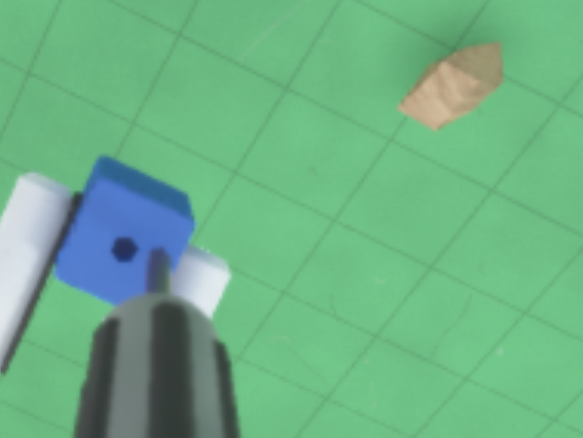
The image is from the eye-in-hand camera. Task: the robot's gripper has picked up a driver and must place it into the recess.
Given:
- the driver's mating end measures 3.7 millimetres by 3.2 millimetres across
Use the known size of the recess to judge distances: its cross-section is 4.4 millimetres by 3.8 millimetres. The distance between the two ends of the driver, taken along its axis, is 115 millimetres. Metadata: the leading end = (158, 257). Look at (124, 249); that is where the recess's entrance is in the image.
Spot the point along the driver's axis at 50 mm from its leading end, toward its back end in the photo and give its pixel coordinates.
(156, 349)

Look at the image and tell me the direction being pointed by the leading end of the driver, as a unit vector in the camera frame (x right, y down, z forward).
[0.01, -0.36, 0.93]

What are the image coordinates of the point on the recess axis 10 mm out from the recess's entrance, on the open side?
(124, 263)

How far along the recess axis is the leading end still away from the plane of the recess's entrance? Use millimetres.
Hard to tell from nearly end-on: roughly 0 to 8 mm. A look from the side would help.

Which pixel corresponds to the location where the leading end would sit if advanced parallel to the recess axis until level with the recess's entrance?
(158, 254)

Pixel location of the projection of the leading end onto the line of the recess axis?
(124, 253)

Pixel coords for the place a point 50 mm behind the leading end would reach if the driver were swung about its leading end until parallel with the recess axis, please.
(168, 343)

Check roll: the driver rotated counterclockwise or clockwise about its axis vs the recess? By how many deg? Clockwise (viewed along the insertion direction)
Hard to tell from this view: probably between 1° counterclockwise and 32° counterclockwise. A closer look or another angle would help.

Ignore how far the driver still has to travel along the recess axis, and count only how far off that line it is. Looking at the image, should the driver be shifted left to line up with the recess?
Yes

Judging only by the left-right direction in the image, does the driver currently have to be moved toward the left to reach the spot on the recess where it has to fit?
Yes

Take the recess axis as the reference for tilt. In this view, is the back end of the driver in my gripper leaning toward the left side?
Yes

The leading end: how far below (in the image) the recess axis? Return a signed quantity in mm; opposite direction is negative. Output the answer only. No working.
0.8

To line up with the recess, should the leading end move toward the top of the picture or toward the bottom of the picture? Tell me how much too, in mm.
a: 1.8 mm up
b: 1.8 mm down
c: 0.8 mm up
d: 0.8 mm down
c

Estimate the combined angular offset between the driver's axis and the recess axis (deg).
2°
